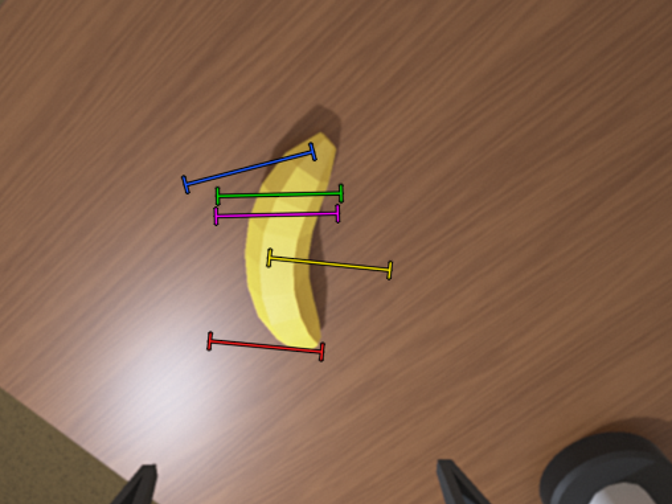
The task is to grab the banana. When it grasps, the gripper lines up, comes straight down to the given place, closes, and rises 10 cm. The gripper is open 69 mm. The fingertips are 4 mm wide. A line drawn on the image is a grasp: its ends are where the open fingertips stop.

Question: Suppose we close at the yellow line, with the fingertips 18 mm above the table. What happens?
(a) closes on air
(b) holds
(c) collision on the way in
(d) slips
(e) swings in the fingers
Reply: c
